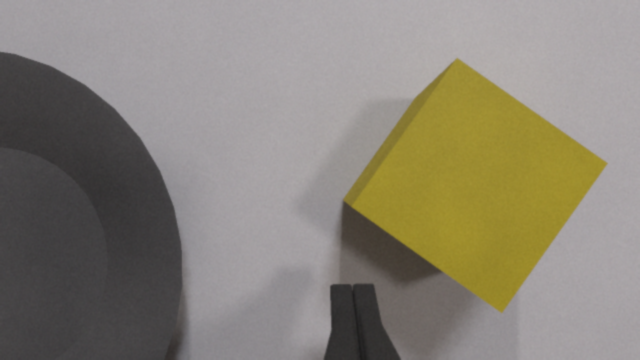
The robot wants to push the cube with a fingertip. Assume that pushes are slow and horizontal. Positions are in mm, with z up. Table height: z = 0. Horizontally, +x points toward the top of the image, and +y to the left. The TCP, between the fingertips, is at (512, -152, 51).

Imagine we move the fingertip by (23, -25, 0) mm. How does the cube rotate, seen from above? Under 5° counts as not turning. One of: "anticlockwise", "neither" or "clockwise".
neither

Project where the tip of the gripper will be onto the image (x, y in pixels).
(429, 222)

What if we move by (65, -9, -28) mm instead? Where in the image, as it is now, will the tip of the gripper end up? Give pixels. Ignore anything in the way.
(369, 110)
